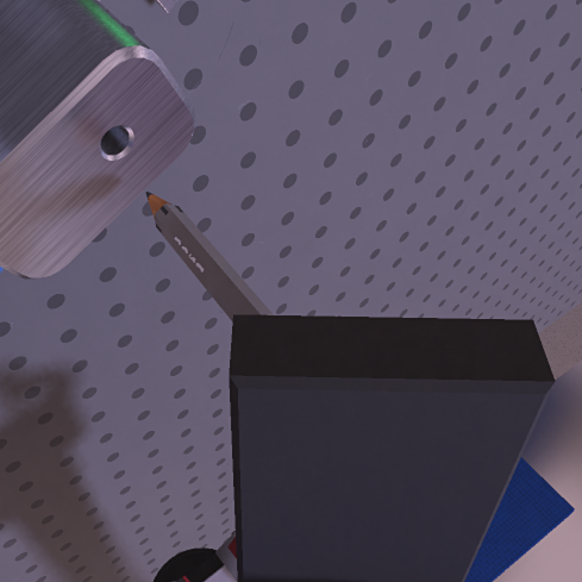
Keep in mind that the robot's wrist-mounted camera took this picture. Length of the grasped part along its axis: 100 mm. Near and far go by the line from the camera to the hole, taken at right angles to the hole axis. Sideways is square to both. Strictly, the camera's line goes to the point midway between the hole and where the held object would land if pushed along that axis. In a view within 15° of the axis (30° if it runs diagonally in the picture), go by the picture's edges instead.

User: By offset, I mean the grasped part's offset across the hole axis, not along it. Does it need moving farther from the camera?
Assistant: No.
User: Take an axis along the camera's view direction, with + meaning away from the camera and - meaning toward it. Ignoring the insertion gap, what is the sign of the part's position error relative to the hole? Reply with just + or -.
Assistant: +
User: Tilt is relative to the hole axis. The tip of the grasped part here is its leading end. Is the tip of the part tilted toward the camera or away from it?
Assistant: away
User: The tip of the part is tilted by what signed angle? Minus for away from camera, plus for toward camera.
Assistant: -11.5°
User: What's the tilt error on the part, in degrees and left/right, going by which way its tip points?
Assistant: 1.6° right
